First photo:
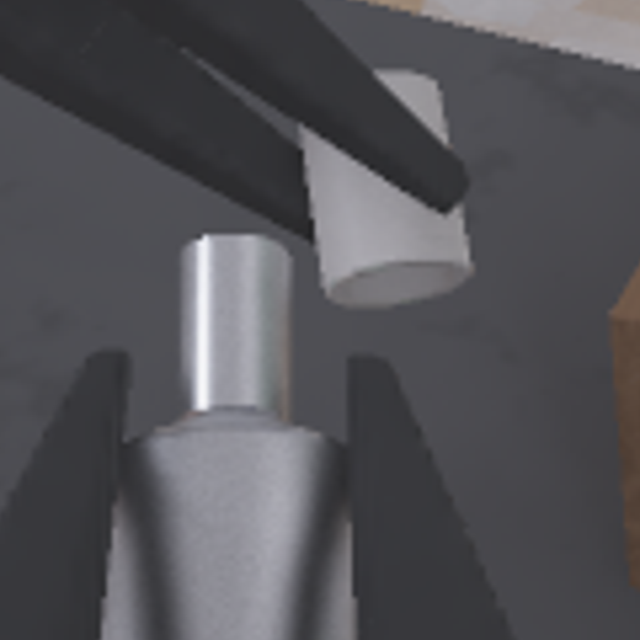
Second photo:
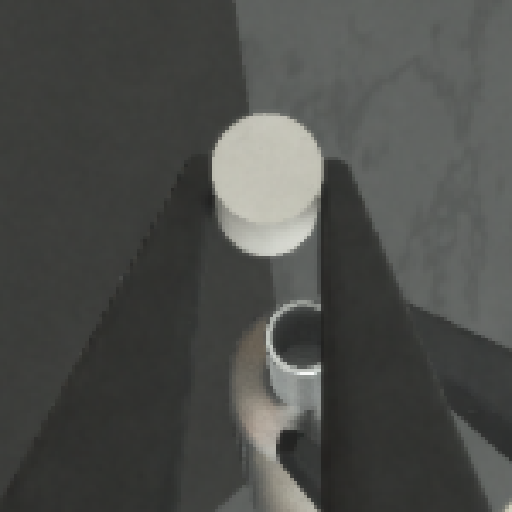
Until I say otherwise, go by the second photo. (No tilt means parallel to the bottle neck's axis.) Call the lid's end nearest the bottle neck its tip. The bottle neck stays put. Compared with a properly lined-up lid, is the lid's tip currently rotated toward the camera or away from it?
The tip is rotated 9° away from the camera.
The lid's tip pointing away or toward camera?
away
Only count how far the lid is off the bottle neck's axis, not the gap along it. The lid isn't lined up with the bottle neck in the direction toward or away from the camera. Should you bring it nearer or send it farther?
Nearer
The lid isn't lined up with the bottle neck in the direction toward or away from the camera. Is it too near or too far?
Too far
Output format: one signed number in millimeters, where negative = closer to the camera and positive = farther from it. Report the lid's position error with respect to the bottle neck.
18.6
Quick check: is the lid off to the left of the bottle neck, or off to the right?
It's off to the left.
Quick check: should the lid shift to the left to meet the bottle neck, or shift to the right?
It should shift to the right.
